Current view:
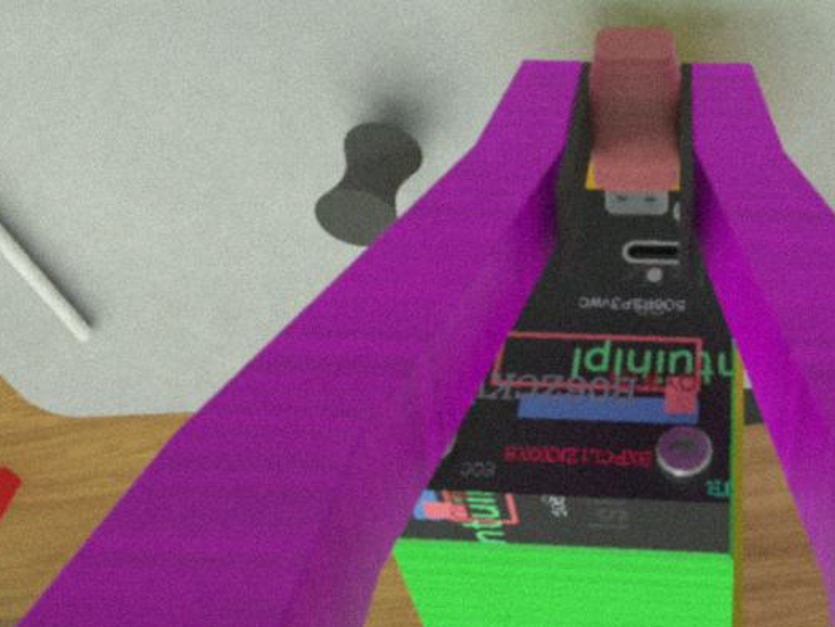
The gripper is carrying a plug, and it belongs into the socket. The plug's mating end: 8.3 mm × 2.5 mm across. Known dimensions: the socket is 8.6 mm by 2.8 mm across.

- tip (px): (636, 208)
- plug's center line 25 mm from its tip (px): (634, 70)
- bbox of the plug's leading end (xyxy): [606, 200, 667, 215]
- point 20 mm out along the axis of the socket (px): (651, 149)
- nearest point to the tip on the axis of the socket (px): (654, 201)
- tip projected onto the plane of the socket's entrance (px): (640, 259)

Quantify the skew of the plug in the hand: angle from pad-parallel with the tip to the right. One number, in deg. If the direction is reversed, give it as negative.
0

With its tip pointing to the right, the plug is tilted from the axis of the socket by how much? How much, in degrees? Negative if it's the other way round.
-2

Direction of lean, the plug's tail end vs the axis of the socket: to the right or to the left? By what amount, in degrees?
right, 2 degrees

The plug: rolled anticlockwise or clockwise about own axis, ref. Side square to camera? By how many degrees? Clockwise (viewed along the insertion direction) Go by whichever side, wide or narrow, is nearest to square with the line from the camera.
clockwise, 3 degrees

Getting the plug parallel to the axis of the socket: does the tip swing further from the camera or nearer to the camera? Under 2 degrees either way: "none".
nearer

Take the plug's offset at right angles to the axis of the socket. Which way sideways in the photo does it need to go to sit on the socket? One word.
right

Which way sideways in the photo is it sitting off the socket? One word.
left

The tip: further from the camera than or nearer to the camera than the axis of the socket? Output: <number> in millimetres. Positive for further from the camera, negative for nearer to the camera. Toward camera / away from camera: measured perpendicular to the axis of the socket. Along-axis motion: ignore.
-1

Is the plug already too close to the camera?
Yes
